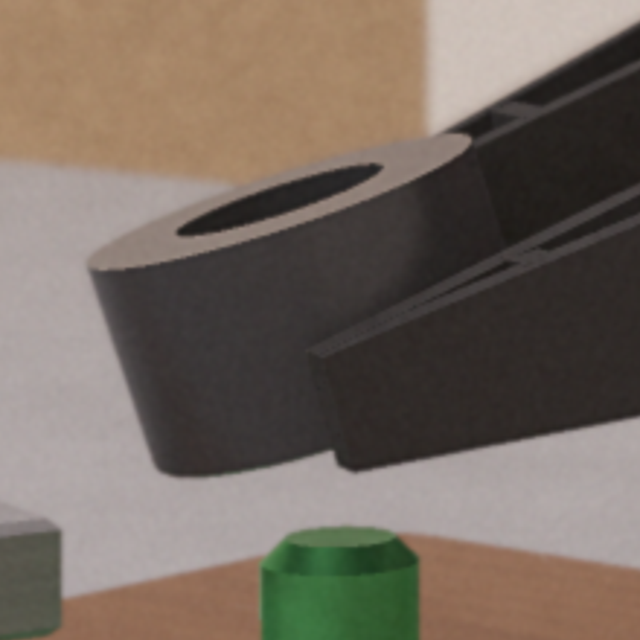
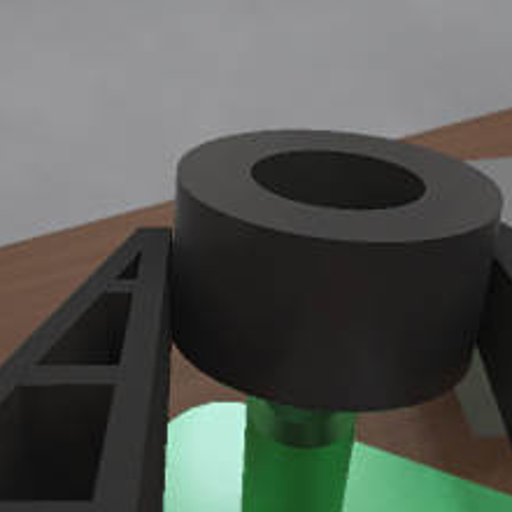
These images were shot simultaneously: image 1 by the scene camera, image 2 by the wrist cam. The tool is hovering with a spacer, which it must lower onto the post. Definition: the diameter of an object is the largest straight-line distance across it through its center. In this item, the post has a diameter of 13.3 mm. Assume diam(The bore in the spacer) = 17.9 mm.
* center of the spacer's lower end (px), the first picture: (346, 402)
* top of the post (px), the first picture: (340, 536)
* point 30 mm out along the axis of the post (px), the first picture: (340, 178)
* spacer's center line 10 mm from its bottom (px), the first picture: (309, 290)
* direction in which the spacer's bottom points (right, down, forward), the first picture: [0.28, 0.95, 0.15]
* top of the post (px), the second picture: (303, 393)
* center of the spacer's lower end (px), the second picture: (318, 333)
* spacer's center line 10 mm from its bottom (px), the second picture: (328, 250)
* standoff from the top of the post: 11.1 mm
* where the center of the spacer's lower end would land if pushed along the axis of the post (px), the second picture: (310, 399)
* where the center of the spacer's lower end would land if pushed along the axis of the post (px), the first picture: (346, 533)
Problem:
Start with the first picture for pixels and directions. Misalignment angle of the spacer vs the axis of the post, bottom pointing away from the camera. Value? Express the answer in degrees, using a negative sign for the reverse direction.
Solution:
3
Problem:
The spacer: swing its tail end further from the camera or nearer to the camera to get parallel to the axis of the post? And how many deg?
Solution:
3° further
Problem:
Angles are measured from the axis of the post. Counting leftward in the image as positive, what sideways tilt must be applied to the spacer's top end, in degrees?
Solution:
-18°
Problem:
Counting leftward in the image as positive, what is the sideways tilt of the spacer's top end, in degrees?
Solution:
18°
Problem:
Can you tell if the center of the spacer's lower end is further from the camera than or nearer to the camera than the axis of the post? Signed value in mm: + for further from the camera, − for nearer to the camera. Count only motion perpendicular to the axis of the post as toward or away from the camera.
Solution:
1.0
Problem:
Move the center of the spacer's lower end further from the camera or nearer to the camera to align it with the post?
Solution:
nearer
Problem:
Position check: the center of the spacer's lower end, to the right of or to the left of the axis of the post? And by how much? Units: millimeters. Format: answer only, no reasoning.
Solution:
0.5 mm right
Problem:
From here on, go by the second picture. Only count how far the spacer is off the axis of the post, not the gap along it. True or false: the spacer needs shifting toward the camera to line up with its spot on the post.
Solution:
False
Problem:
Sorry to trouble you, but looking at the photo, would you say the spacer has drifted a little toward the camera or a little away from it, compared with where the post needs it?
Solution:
toward
